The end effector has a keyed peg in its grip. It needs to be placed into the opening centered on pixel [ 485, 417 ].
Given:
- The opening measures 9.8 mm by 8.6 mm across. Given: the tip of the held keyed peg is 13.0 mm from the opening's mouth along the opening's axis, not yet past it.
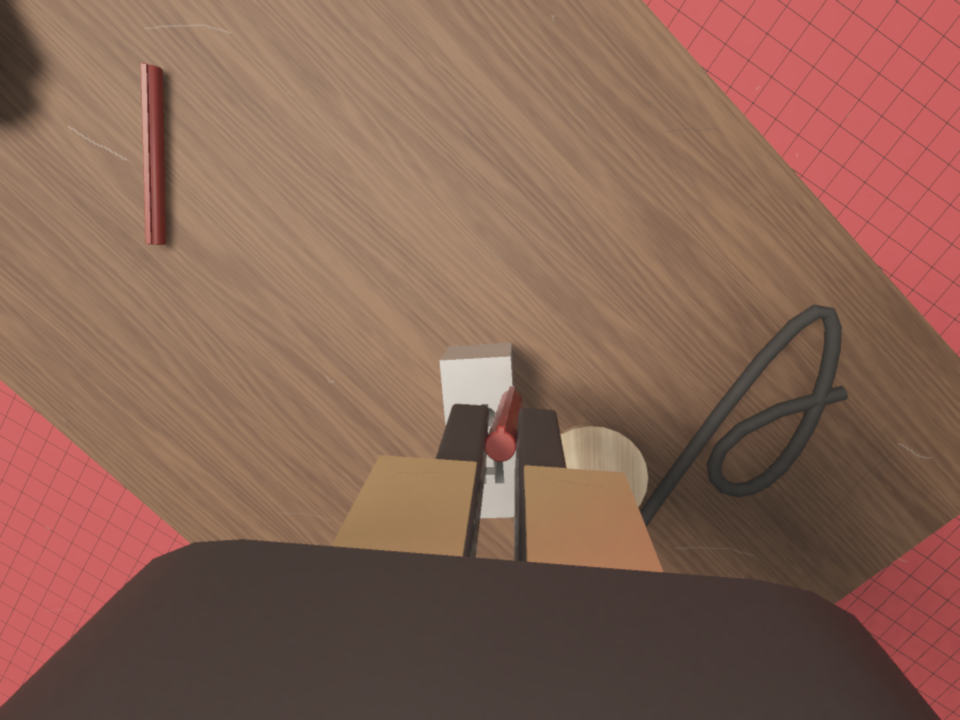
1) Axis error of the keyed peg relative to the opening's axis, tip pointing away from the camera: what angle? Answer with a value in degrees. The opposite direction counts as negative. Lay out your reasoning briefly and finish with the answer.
If it were straight, the keyed peg would be seen about 17° from end-on
It's seen about 10° from end-on
Its rear end leans 17 - 10 = 7° closer to the camera, so its tip points farther from the camera
Answer: 7

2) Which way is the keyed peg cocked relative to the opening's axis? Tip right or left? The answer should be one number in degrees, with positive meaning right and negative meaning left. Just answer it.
2

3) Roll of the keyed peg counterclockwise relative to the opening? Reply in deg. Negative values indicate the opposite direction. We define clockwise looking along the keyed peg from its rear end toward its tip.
-7

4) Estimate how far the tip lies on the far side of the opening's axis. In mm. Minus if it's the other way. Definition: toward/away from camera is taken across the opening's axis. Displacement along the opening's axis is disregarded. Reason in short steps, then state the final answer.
Tip at (511, 399), opening at (485, 417)
Gap along the axis ≈ 13.0 mm
Pushed straight in, it lands at (511, 390)
Its miss has a component of 29.6 px closer to the camera
Scale that way ≈ 2.39 px/mm
Offset = 29.6 / 2.39 = 12.4 mm
Answer: -12.4
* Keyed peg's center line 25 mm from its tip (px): (508, 412)
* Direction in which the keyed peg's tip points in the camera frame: [0.09, -0.09, 0.99]
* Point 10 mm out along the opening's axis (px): (484, 425)
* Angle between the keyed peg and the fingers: 11°
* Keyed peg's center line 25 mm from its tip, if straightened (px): (510, 421)
